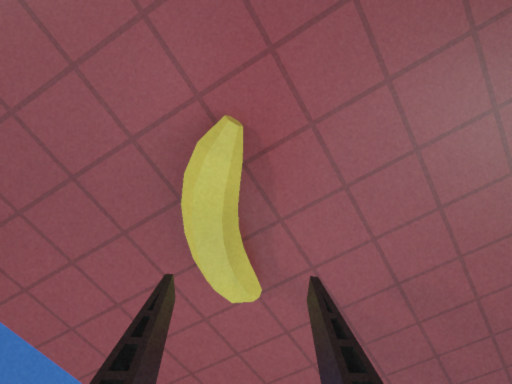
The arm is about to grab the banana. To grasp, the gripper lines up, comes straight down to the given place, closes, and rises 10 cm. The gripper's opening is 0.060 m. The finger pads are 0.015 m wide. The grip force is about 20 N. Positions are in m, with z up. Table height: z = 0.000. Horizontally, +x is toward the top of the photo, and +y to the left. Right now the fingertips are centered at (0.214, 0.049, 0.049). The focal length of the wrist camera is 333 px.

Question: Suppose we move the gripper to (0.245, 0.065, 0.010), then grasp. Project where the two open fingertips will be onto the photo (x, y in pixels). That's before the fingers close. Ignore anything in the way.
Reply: (151, 185) and (268, 188)

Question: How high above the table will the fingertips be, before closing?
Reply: 0.010 m

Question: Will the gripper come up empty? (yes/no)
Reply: no

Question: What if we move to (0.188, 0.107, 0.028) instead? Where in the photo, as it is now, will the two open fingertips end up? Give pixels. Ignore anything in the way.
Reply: (79, 297) and (191, 299)

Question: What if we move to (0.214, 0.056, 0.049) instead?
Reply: (159, 286) and (293, 289)

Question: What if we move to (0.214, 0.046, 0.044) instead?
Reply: (182, 278) and (311, 280)

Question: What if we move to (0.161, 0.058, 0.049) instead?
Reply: (167, 365) and (283, 366)

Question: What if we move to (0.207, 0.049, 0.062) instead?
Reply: (170, 320) and (311, 321)

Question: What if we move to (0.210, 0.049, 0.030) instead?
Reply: (183, 265) and (301, 267)

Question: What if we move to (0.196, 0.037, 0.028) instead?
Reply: (208, 282) and (320, 284)
